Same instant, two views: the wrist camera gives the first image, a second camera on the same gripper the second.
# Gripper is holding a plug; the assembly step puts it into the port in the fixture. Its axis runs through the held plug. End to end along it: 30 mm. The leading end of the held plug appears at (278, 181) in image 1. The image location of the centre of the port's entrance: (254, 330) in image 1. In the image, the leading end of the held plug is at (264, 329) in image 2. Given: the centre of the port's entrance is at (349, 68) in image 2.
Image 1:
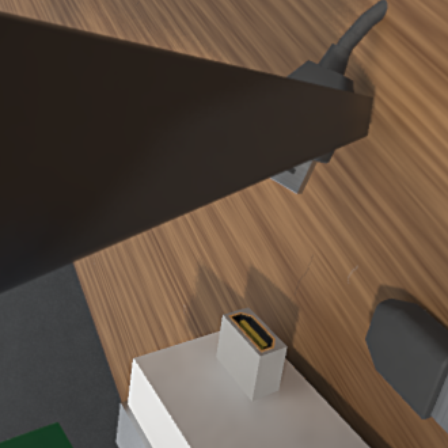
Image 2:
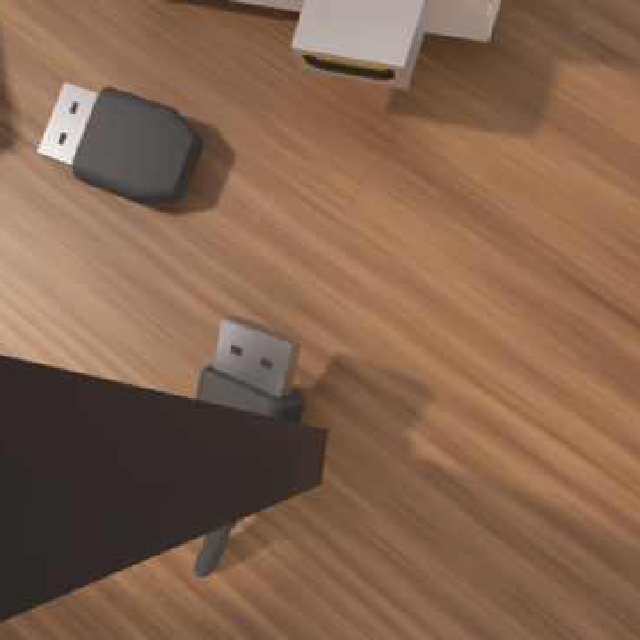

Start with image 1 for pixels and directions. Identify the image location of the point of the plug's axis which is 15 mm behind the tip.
(304, 125)

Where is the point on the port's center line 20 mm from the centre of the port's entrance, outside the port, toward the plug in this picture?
(265, 262)

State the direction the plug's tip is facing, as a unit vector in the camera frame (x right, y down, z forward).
[-0.43, 0.90, 0.03]

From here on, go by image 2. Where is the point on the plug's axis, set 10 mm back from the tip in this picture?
(252, 387)

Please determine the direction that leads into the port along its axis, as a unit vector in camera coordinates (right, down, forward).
[0.28, -0.96, -0.07]

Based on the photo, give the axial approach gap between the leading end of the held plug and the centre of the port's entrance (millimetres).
43

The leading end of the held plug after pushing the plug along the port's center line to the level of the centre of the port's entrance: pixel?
(344, 64)

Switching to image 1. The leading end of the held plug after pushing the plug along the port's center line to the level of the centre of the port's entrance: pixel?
(251, 333)

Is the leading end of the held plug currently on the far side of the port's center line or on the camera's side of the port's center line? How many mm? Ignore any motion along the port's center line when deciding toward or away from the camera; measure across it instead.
1 mm to the camera's side

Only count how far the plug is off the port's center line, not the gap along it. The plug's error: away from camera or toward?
Toward the camera.

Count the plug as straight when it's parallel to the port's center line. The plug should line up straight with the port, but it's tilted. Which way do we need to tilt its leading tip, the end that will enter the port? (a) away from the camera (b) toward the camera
a

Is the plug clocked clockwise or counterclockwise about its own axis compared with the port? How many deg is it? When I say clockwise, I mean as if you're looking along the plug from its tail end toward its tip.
18° counterclockwise

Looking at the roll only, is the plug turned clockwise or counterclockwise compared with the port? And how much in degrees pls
18° counterclockwise

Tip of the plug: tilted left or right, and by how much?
Left by 16°

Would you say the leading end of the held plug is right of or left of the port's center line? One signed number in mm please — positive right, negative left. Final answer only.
0

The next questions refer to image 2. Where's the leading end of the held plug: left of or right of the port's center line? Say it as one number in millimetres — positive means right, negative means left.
-1

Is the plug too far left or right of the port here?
left
